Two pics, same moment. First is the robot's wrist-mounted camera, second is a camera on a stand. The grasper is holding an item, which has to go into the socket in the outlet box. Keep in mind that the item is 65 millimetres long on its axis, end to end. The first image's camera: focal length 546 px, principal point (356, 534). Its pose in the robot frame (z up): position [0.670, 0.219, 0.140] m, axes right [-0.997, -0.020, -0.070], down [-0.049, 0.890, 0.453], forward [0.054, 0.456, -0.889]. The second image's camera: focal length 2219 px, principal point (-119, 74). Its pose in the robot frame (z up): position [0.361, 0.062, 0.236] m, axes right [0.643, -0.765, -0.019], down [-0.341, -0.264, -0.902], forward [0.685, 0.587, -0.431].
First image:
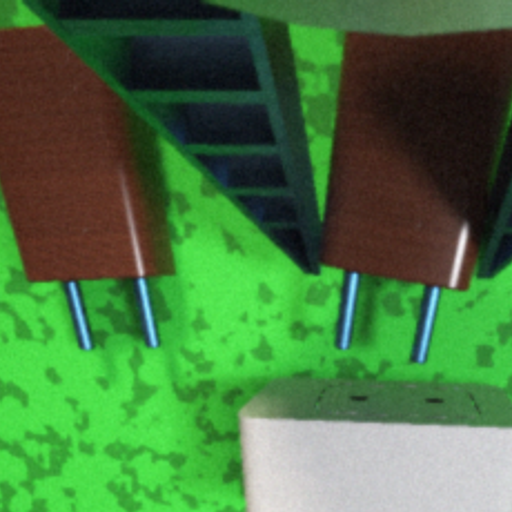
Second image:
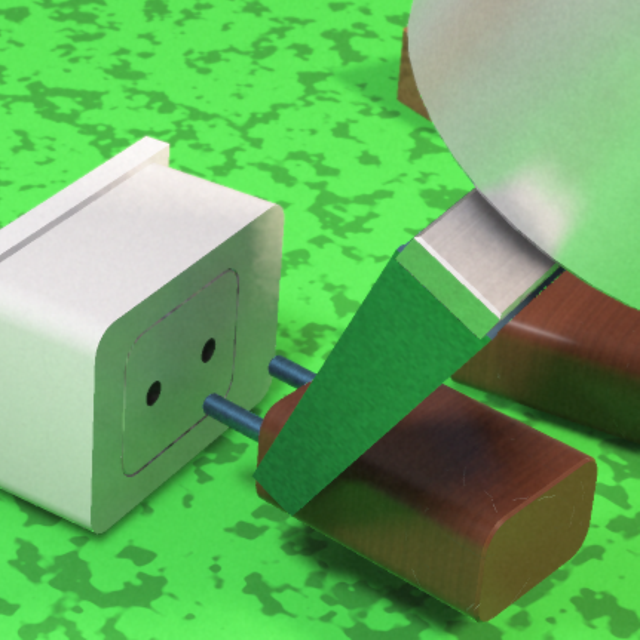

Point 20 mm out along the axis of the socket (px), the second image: (272, 408)
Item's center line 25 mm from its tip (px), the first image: (399, 241)
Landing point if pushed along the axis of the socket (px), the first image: (378, 398)
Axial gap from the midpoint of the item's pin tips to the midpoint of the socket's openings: 10.5 mm
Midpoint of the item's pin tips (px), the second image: (241, 383)
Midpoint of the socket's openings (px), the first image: (396, 399)
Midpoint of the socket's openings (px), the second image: (181, 371)
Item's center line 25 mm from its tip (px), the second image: (348, 439)
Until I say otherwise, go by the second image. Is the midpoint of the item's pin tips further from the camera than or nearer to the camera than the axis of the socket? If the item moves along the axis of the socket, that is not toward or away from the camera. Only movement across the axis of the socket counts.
Further
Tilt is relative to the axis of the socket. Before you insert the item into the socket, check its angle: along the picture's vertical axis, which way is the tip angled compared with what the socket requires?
Up
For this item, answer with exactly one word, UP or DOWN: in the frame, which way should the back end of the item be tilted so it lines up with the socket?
UP
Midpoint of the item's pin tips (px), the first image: (379, 355)
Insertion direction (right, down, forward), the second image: [-0.77, -0.26, 0.59]
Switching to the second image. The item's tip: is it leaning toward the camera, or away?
away
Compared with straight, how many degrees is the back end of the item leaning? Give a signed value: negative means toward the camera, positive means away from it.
-6°
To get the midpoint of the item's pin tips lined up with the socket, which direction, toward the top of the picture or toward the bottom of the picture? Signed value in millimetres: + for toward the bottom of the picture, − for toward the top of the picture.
2.2
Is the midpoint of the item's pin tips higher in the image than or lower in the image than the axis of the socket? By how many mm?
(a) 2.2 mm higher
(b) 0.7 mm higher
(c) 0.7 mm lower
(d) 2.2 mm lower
a
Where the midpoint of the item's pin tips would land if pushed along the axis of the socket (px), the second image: (194, 364)
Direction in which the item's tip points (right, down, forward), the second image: [-0.67, -0.32, 0.67]
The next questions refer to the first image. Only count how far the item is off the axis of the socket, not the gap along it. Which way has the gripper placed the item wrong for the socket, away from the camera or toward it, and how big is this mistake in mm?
Away from the camera, 0.8 mm.
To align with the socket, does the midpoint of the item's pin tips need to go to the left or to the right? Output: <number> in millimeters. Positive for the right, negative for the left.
4.7
